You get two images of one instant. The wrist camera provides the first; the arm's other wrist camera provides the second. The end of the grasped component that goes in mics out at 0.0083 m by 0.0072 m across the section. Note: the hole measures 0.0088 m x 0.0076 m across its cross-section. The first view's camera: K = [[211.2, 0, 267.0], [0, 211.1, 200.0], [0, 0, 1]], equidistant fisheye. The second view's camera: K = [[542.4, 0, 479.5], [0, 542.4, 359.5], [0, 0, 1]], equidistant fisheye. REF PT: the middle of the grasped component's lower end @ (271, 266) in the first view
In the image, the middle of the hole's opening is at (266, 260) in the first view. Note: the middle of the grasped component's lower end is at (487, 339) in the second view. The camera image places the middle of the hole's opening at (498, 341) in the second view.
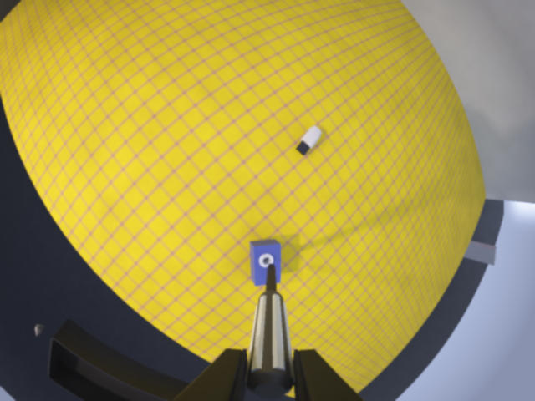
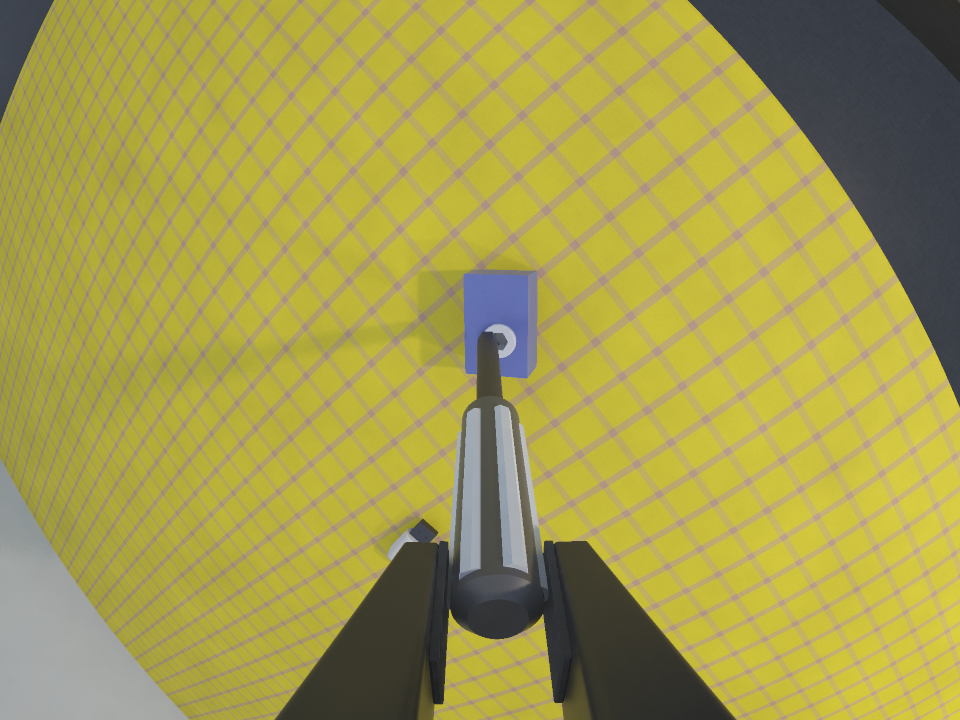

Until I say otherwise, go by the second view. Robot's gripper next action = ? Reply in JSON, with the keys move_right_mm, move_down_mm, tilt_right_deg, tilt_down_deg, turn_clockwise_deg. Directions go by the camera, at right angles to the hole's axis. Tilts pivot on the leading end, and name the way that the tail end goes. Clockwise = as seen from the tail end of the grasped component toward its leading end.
{"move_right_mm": 2.0, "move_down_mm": 3.0, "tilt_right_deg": -18, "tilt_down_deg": -5, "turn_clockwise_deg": -2}
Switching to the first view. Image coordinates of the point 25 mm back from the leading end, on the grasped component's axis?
(271, 275)
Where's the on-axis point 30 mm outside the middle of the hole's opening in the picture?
(276, 272)
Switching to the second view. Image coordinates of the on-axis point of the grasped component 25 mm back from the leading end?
(488, 360)
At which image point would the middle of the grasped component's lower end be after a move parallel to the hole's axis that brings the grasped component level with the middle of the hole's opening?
(493, 334)
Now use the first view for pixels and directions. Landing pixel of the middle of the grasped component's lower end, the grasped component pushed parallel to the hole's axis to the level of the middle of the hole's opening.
(268, 263)
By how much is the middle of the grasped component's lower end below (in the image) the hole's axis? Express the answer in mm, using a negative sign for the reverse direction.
3.0
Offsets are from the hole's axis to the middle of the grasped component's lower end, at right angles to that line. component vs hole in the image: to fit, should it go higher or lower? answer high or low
high
